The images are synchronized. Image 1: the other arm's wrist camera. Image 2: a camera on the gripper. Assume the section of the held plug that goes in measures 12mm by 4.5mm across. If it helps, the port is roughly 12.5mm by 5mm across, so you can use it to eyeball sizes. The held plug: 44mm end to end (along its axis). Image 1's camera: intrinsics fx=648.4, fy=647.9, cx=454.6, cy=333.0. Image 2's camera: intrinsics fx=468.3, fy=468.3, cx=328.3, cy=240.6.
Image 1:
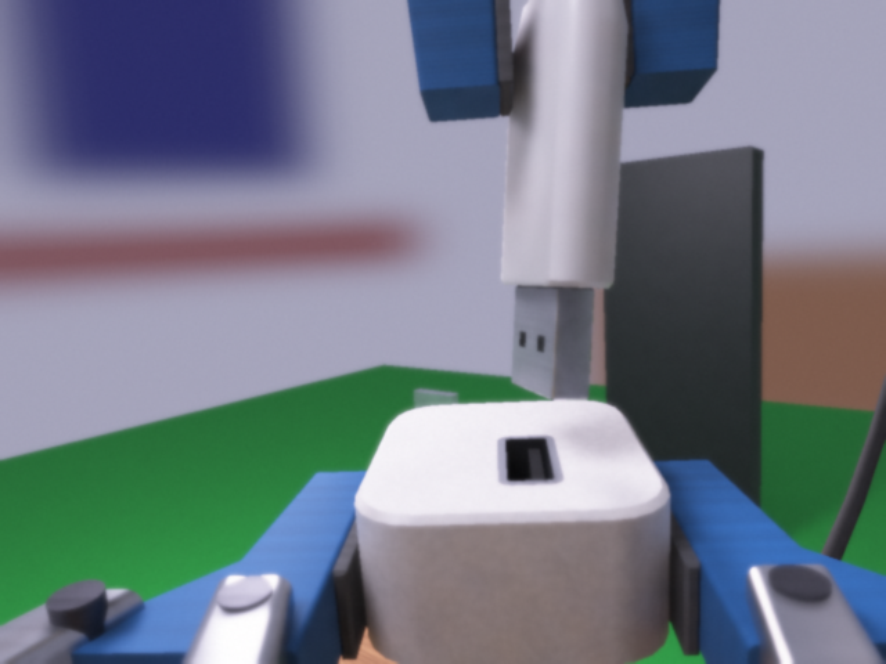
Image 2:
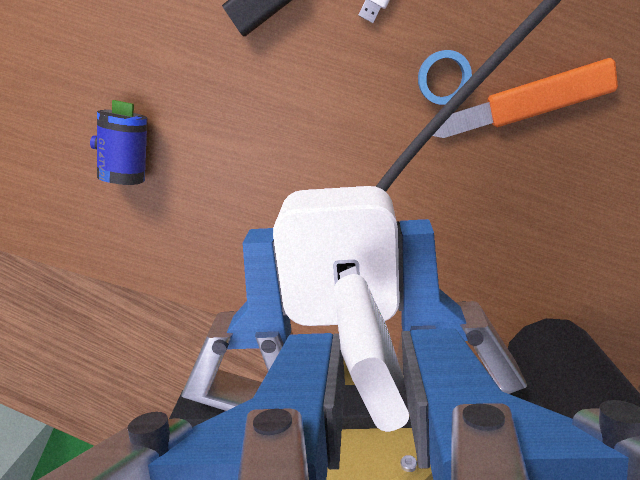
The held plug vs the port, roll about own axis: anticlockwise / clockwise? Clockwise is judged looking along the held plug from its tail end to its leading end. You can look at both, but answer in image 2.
Anticlockwise

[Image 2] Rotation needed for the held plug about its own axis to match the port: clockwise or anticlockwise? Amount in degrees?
19.7° clockwise

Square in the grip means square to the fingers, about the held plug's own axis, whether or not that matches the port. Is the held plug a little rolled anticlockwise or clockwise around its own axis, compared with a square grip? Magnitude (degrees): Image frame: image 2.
20.0° anticlockwise

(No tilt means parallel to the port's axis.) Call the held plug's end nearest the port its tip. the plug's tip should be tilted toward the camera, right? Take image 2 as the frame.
yes

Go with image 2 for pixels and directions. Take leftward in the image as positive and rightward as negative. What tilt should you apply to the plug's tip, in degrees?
-4.7°

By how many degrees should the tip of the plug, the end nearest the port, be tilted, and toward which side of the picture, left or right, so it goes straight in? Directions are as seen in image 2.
4.7° to the right

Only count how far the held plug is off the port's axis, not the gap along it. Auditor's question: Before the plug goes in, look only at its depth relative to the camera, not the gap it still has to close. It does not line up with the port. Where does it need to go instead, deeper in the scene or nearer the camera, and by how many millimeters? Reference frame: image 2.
Deeper in the scene, 2.5 mm

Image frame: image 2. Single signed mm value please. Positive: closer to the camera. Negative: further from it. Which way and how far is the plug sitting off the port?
2.5
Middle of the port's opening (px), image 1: (527, 458)
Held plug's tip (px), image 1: (547, 390)
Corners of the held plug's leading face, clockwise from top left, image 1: (510, 382), (544, 382), (589, 400), (551, 400)
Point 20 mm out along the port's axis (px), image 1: (520, 283)
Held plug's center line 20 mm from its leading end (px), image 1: (555, 215)
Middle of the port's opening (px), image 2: (347, 283)
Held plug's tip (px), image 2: (356, 289)
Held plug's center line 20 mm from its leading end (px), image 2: (364, 325)
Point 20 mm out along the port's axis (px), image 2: (346, 326)
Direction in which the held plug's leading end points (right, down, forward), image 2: [-0.03, -0.29, 0.96]
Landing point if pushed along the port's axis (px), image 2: (356, 275)
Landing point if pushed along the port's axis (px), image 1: (549, 449)
